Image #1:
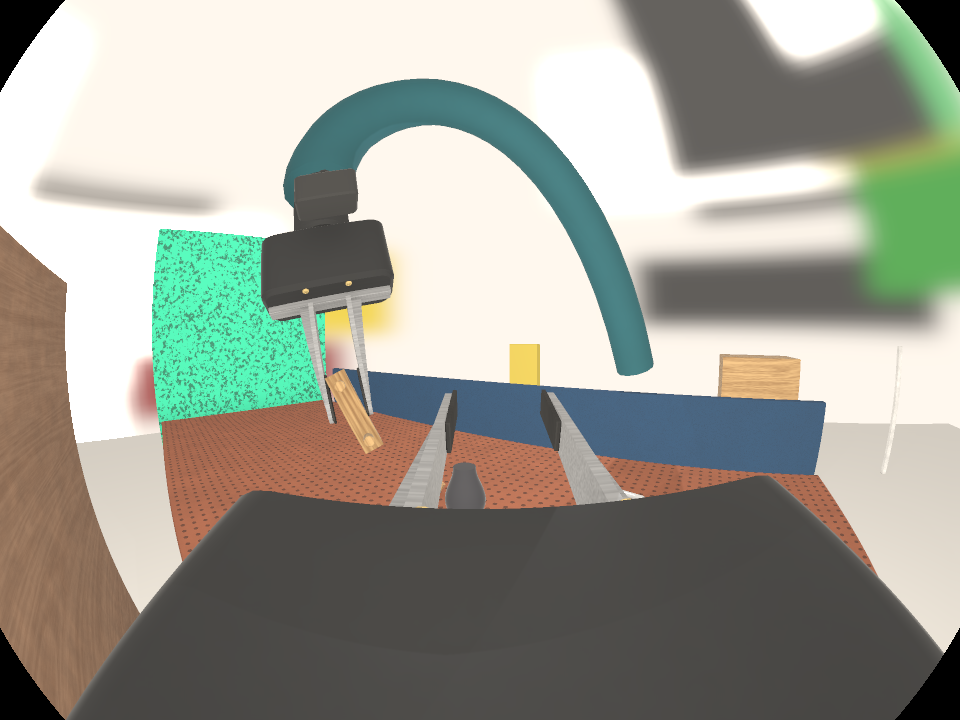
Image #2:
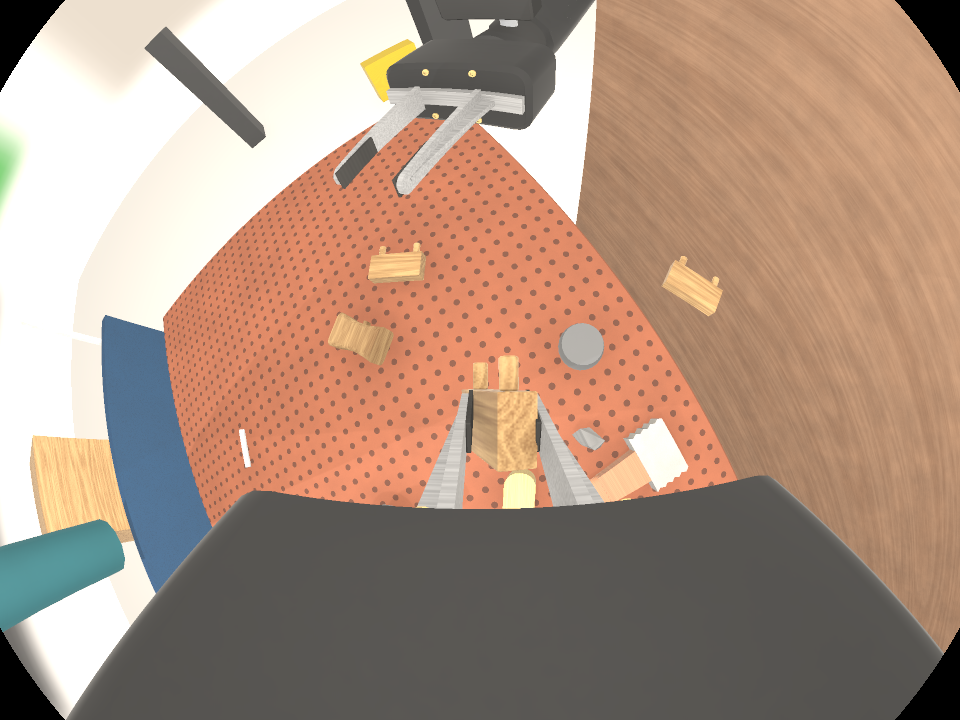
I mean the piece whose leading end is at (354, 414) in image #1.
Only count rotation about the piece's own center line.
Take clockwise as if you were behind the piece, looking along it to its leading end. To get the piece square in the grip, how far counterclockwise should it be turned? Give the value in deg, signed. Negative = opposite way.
+15
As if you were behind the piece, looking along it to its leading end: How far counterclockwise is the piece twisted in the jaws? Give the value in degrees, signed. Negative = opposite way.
-15
